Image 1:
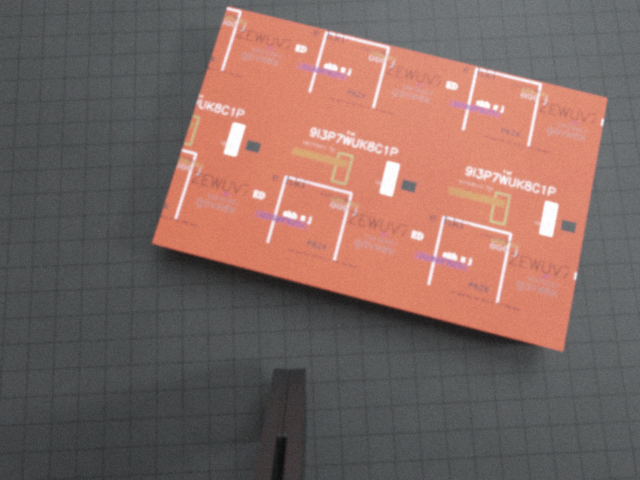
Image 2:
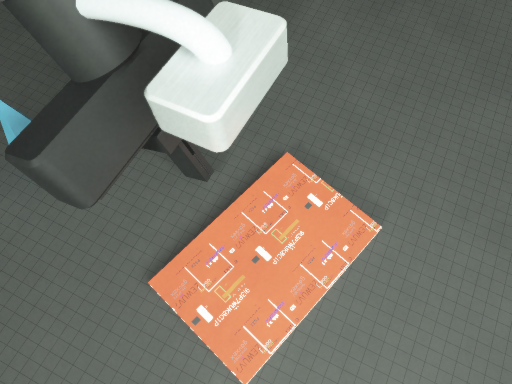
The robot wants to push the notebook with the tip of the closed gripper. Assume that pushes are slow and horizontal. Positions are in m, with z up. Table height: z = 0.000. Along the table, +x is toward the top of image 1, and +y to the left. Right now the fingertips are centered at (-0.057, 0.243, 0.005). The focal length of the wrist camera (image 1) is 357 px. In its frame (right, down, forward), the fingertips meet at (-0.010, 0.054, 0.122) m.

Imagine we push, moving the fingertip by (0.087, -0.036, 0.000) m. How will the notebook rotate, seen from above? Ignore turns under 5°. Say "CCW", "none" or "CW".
none
